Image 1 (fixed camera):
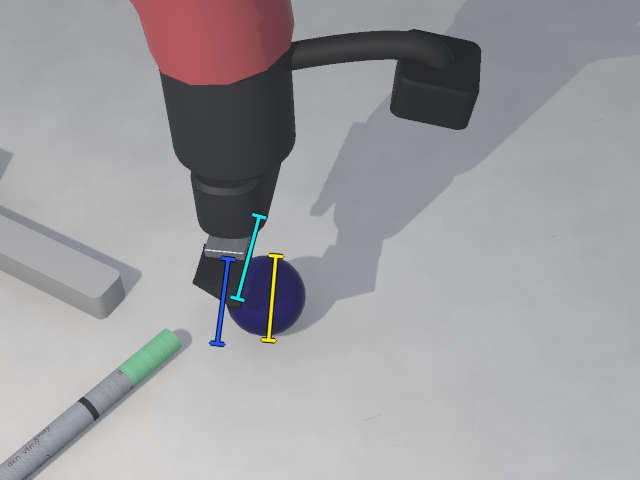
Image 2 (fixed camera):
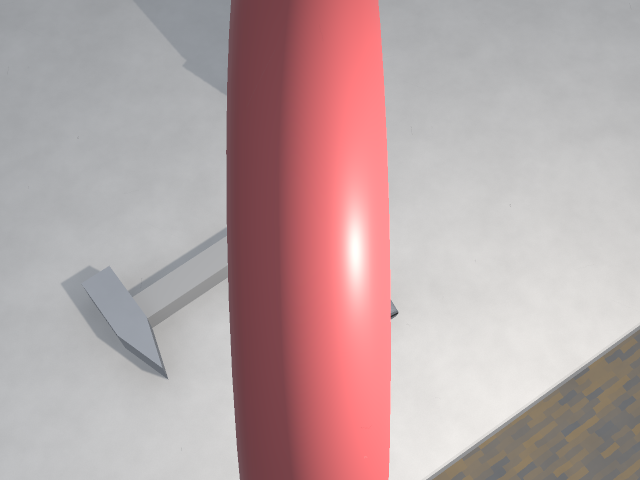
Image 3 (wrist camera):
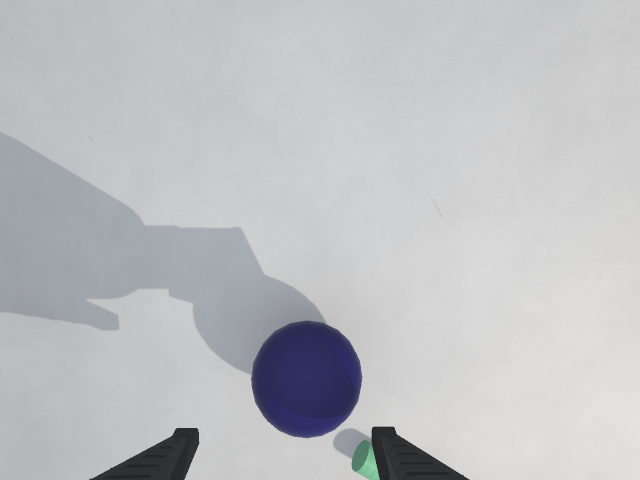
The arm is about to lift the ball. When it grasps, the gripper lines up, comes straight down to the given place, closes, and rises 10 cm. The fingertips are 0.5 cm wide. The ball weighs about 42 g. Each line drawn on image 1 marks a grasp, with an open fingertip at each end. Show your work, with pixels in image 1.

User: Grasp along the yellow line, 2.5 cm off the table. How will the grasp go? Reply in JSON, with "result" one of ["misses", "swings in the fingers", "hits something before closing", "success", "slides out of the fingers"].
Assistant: Open fingertips: (268, 340) and (275, 256)
Way in: clear.
The fingers overlap it by 2.6 cm from their tips.
Width at the pads: 5.0 cm
Once gripped, the pads press on it head-on.
Weight: about 42 g
Center of mass: (265, 295), 0.4 cm horizontally from the middle of where it's gripped
The pads can hold that.
Answer: {"result": "success"}
